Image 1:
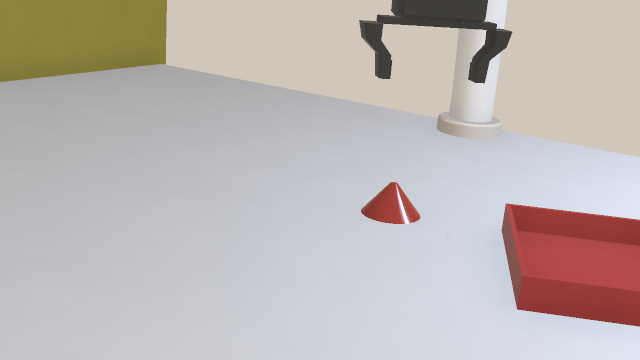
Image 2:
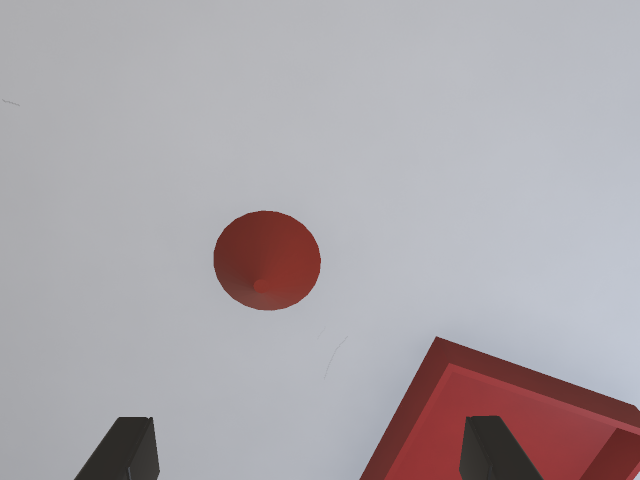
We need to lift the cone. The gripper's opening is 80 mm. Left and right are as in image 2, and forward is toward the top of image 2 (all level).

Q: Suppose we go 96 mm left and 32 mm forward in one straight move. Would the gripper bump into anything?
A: No
